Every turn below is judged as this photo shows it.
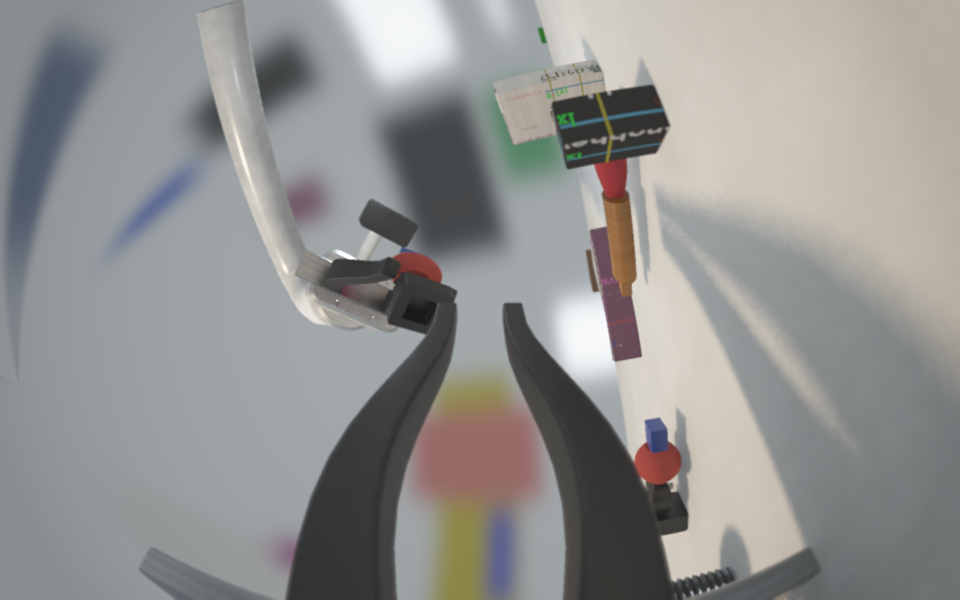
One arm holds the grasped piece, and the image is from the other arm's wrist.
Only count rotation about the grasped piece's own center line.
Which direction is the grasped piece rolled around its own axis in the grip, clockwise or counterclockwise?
counterclockwise
